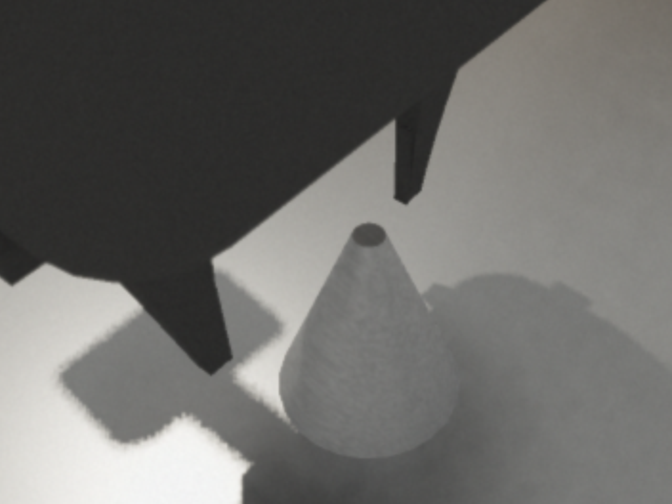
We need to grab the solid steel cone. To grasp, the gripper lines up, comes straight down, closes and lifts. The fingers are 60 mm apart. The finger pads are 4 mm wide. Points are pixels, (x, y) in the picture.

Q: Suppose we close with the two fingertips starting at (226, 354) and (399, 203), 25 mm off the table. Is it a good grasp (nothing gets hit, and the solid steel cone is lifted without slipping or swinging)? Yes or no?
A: No
